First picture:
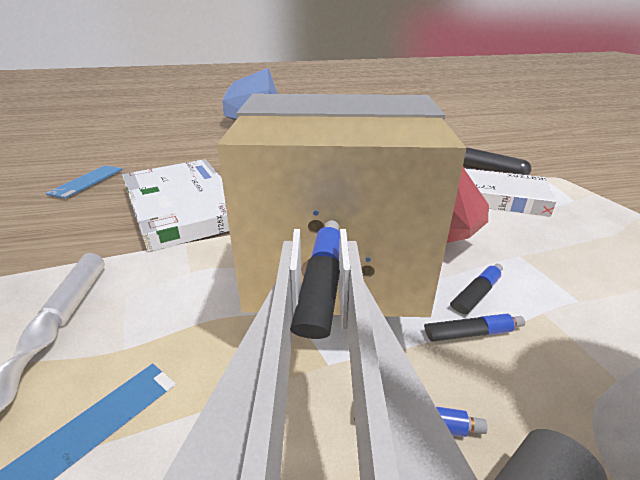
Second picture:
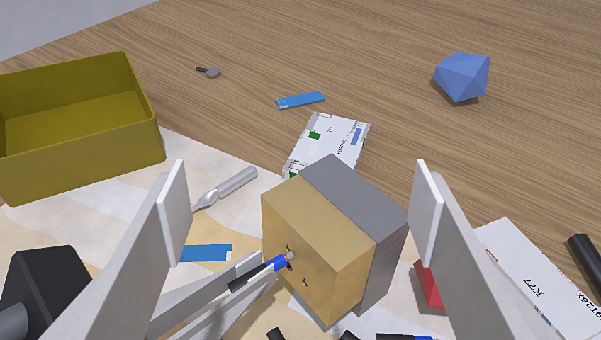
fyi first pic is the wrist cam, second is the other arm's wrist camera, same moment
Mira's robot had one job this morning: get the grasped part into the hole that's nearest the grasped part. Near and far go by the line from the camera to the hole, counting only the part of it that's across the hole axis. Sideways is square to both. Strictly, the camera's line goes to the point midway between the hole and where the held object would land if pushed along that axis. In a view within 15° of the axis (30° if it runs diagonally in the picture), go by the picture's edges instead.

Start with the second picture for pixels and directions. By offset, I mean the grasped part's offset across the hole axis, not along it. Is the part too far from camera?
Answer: No
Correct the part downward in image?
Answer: No
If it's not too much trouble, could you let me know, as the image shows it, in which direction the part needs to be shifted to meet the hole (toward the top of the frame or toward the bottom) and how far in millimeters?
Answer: Toward the top of the frame, 4.7 mm
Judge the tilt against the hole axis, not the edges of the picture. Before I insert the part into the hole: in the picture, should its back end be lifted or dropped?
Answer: Dropped
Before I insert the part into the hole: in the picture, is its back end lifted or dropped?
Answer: Lifted
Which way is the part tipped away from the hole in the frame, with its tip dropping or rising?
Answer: dropping
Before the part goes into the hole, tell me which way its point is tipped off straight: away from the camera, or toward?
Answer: Toward
